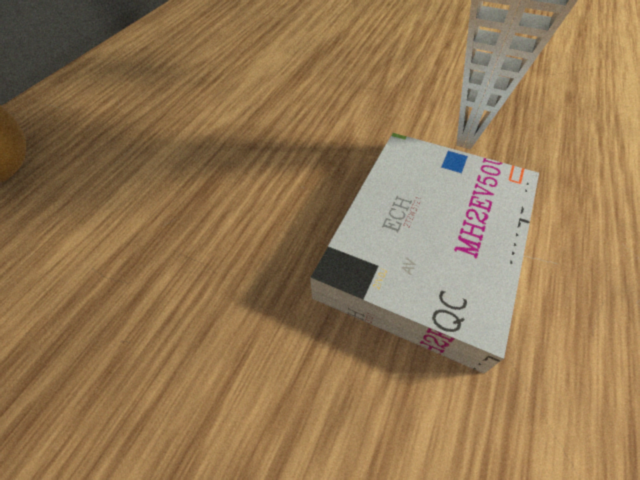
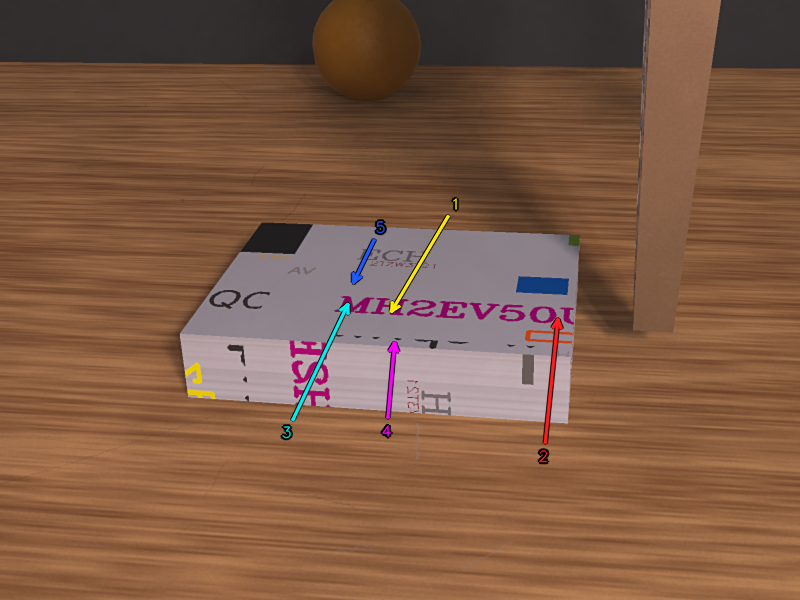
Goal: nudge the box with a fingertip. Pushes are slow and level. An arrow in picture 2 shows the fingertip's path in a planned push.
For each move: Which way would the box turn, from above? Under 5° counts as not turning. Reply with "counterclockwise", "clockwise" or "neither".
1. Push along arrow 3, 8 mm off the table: clockwise
